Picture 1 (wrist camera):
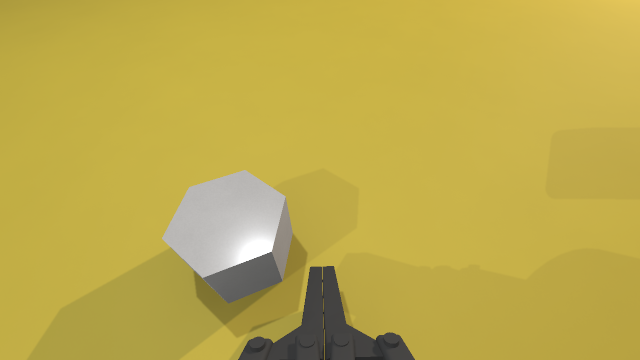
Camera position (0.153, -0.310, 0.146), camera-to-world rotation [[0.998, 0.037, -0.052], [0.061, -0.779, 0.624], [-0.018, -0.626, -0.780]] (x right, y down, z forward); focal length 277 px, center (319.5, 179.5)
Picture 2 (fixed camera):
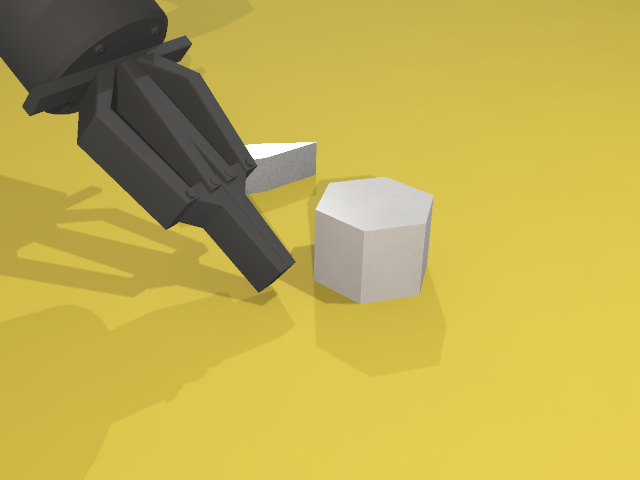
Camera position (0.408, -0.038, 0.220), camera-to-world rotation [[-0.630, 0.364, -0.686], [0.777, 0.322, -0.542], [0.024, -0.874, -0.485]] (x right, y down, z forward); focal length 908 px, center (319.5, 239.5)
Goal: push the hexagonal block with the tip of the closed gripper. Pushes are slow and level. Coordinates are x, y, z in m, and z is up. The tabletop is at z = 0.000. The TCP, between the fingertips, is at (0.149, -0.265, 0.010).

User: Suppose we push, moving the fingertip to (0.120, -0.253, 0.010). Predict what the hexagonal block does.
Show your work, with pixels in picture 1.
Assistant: The push goes from (322, 284) to (268, 257).
In picture 1, it goes mostly left.
The center of mass is at (236, 235). Projected to the push's height, it's at (241, 242).
The push's line passes through the center of mass.
Pushing left, through the center of mass, slides it with almost no turn.
Answer: It slides along with almost no turn.
